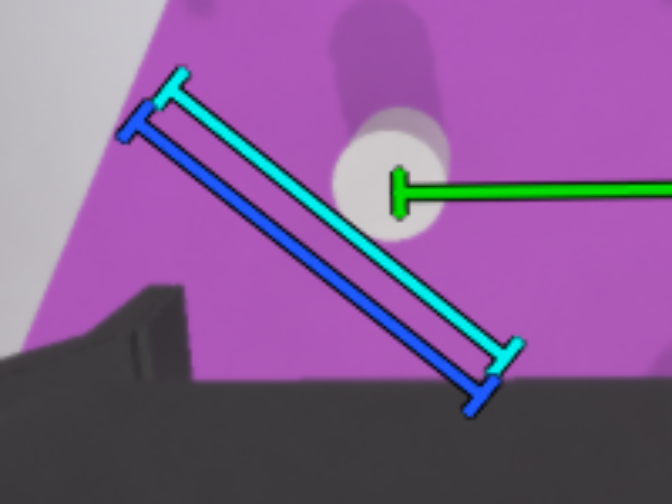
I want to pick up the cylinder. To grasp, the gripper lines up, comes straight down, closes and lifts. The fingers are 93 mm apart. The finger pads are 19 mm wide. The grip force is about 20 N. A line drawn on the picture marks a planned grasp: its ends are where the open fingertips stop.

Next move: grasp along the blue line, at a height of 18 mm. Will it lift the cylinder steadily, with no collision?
No.
